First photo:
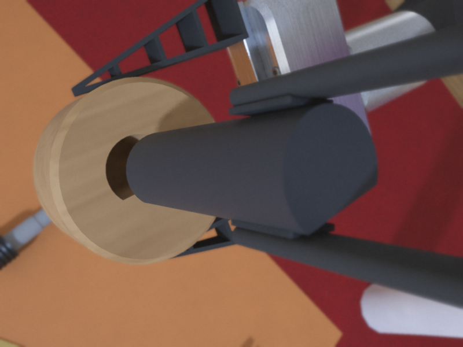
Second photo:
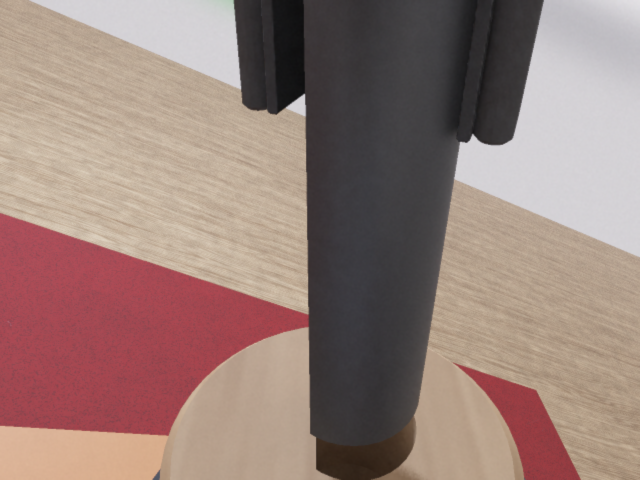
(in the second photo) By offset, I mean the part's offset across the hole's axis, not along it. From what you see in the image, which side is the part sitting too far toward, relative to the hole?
The left
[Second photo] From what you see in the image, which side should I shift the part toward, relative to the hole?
The right
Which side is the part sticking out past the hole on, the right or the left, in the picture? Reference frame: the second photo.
left
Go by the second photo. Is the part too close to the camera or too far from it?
Too close
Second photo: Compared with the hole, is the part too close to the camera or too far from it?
Too close
